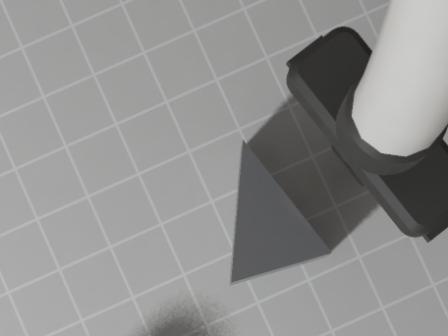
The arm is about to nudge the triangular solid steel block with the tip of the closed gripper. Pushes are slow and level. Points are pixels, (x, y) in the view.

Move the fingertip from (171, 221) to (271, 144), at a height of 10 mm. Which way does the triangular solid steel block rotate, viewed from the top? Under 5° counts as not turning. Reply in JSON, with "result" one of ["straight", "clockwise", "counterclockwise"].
{"result": "clockwise"}
